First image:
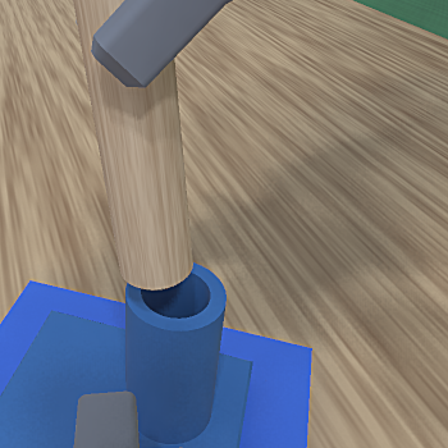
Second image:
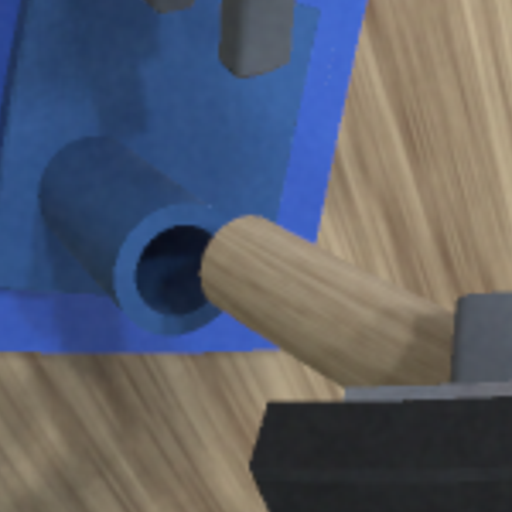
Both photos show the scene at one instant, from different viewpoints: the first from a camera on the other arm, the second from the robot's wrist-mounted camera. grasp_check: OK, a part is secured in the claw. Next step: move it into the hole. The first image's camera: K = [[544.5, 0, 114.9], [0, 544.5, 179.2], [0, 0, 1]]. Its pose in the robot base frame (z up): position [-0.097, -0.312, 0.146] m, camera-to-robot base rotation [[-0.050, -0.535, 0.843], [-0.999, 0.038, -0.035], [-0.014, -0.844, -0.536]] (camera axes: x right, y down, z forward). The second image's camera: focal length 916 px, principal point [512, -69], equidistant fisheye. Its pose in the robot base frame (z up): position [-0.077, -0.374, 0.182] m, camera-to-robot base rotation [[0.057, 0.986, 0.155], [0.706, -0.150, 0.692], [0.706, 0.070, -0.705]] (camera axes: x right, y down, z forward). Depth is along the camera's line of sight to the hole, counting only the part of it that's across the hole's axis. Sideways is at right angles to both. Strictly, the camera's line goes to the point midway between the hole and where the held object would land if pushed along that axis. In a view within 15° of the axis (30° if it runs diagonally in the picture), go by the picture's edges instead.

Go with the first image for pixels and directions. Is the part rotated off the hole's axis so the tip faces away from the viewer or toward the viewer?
toward
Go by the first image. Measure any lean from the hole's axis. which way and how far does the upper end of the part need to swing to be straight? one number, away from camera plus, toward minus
-2°
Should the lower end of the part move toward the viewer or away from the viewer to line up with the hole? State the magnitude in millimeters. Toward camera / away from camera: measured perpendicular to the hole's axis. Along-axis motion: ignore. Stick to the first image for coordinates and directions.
5.5 mm away
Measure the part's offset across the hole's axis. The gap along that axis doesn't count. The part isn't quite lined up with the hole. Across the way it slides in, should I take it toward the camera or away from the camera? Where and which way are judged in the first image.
away
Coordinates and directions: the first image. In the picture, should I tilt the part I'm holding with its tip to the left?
Yes
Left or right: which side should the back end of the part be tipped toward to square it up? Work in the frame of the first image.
Right
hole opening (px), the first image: [175, 292]
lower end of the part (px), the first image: [157, 271]
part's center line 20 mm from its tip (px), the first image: [146, 189]
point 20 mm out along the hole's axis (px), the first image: [179, 221]
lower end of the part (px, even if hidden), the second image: [236, 259]
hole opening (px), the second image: [180, 271]
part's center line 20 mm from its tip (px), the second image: [324, 311]
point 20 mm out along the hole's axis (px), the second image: [241, 322]
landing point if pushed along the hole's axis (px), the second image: [203, 235]
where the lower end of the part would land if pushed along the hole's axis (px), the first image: [155, 308]
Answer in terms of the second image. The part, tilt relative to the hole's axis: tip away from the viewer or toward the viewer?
toward
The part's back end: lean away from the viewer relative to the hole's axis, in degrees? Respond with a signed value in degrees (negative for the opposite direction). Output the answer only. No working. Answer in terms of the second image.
7
